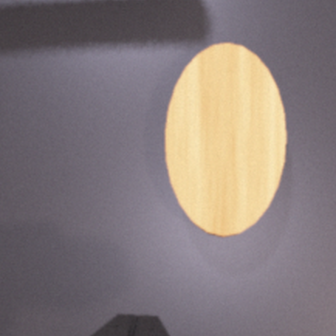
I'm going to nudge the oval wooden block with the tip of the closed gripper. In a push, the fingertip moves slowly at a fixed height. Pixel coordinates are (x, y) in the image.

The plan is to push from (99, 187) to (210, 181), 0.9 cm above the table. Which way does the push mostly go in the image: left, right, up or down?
right

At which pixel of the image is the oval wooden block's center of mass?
(225, 140)

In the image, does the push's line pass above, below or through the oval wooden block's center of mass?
Below it

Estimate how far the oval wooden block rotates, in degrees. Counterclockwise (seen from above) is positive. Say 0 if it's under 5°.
26
